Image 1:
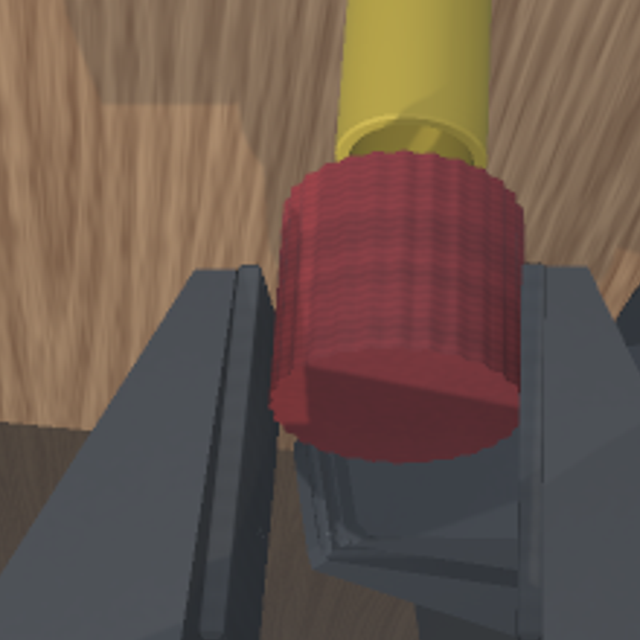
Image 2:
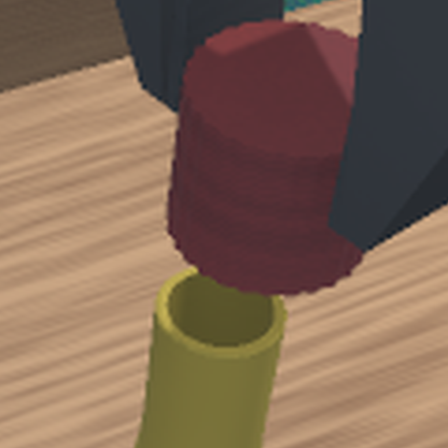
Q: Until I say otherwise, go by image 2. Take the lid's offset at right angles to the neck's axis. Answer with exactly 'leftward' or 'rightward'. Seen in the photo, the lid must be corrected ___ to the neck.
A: leftward
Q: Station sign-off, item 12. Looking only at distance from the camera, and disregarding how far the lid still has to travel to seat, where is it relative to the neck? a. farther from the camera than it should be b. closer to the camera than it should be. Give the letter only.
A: a
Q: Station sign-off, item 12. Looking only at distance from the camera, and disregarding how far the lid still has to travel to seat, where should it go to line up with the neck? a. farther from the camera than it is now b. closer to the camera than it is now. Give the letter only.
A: b
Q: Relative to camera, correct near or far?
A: Near
